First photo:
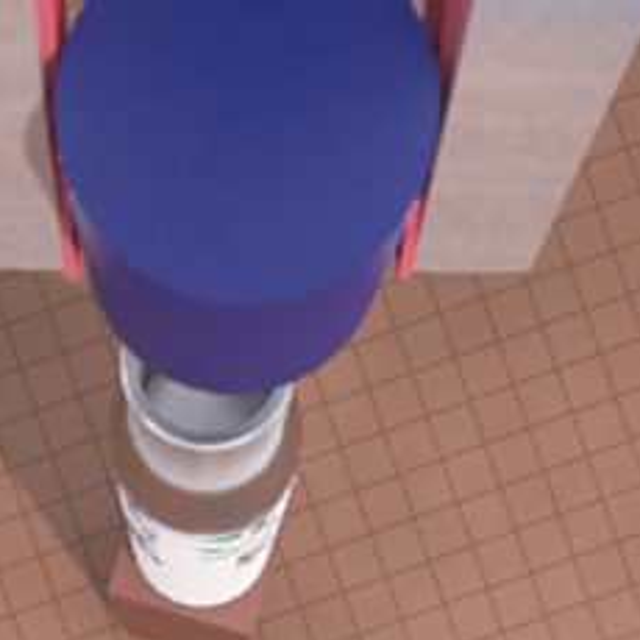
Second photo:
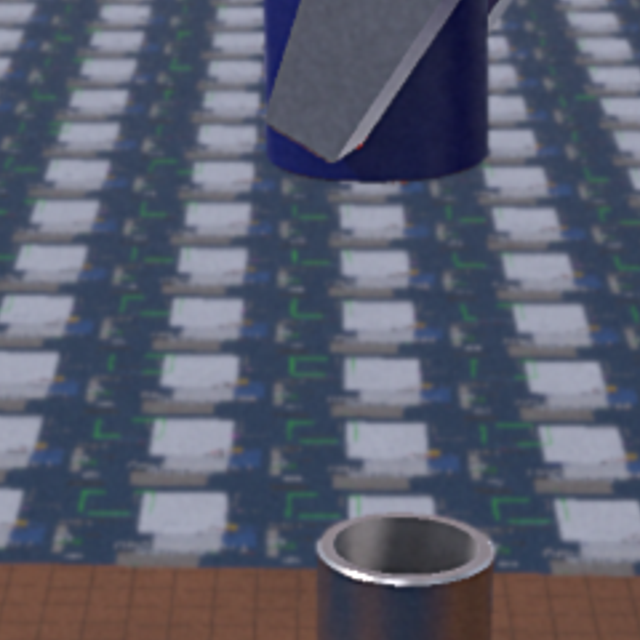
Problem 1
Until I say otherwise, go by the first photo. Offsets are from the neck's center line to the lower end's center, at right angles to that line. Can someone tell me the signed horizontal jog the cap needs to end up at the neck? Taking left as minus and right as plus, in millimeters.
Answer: -1 mm

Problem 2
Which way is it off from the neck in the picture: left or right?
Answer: Right

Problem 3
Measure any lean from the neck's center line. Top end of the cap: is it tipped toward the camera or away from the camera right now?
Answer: toward

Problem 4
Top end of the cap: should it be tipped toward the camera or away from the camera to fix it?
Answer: away

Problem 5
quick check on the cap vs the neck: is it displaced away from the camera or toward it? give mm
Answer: toward the camera, 3 mm
